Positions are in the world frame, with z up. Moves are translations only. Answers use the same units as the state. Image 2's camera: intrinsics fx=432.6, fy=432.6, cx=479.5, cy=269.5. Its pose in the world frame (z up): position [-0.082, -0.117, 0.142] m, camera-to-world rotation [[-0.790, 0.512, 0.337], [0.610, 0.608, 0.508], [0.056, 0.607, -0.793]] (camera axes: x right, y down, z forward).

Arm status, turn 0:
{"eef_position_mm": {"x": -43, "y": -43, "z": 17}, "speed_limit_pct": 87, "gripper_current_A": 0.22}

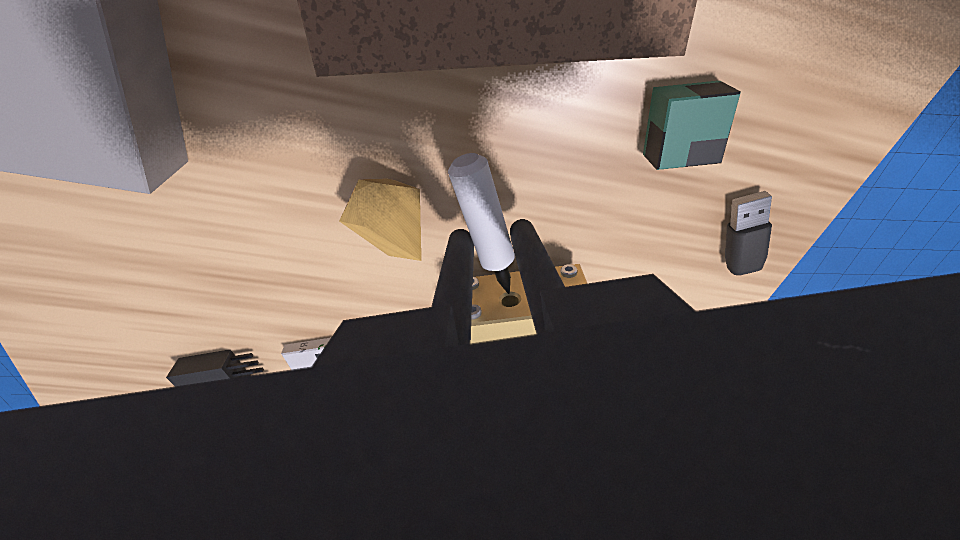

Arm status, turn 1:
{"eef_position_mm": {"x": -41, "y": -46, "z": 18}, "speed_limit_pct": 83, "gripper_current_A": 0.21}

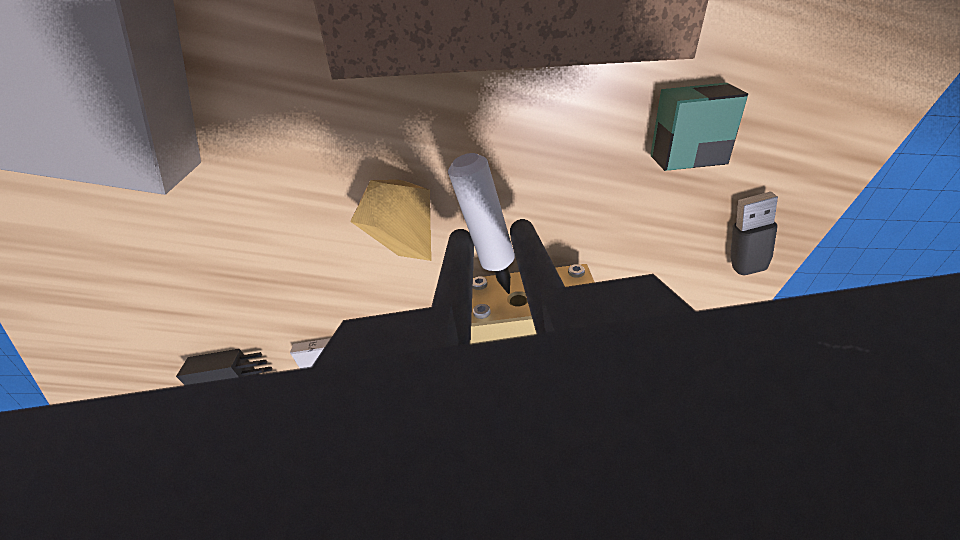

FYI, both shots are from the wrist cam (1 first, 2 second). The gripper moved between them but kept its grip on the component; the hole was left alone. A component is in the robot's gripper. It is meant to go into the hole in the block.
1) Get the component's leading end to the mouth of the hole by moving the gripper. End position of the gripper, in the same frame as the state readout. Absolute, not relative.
{"x": -42, "y": -42, "z": 18}
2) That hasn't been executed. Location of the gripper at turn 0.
{"x": -43, "y": -43, "z": 17}
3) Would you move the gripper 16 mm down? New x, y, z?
{"x": -41, "y": -46, "z": 2}
